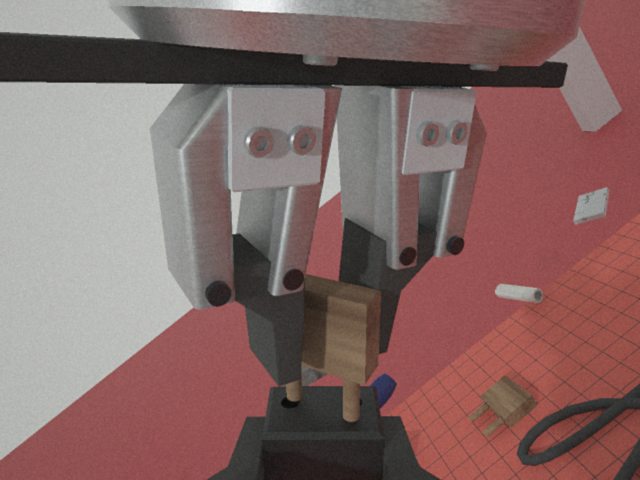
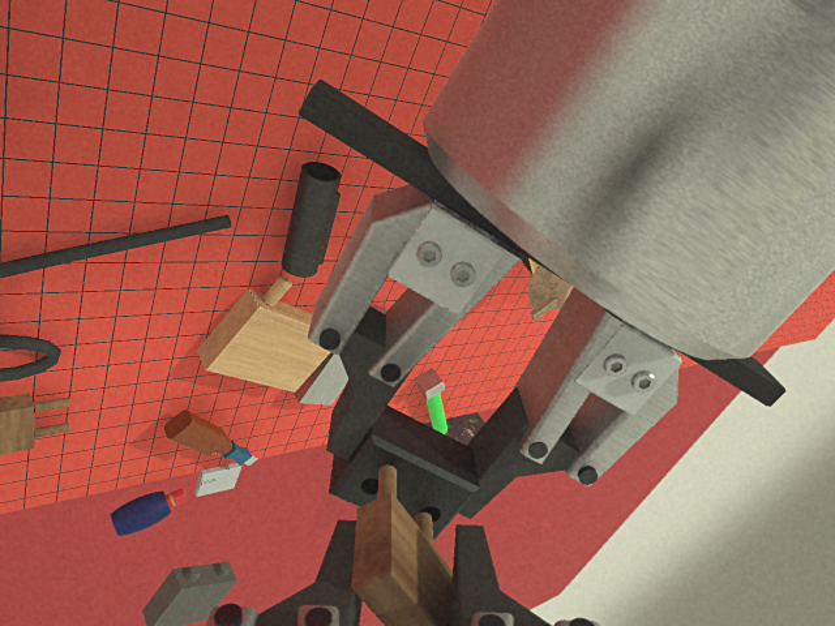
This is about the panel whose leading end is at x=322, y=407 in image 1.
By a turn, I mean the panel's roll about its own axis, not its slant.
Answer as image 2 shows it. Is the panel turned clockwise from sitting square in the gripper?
no
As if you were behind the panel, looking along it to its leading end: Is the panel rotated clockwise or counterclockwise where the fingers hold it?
counterclockwise
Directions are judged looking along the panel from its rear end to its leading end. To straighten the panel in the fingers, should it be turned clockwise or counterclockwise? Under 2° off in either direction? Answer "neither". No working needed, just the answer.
clockwise
